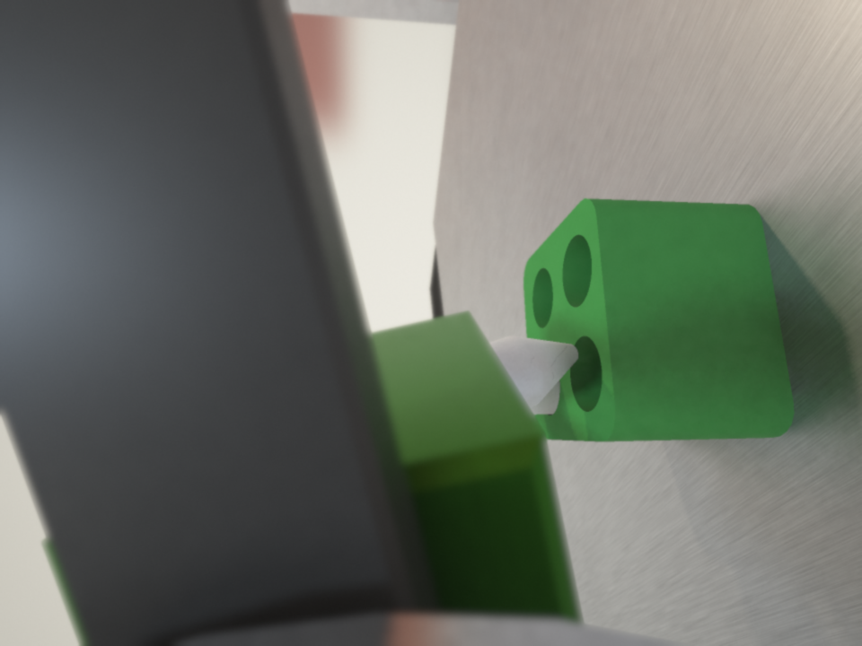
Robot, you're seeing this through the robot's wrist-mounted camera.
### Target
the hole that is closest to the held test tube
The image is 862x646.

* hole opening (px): [584, 373]
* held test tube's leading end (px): [572, 352]
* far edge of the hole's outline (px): [570, 372]
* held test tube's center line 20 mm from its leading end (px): [517, 372]
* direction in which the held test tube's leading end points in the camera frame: [0.89, -0.26, 0.37]
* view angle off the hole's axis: 66°
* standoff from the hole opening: 2.0 mm
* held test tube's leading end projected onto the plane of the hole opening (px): [578, 352]

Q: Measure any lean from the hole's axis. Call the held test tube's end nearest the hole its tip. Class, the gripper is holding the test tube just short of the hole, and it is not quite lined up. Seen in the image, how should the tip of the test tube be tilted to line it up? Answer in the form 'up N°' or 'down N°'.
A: down 17°

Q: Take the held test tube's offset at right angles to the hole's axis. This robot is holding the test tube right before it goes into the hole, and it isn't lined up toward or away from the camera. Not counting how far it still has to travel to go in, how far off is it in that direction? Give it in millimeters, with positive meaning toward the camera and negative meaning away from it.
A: -3.9 mm

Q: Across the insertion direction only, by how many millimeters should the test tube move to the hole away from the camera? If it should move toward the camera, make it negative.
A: -3.9 mm

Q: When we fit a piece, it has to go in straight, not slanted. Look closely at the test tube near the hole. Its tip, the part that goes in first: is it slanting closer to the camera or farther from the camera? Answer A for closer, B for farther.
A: B
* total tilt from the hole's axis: 22°
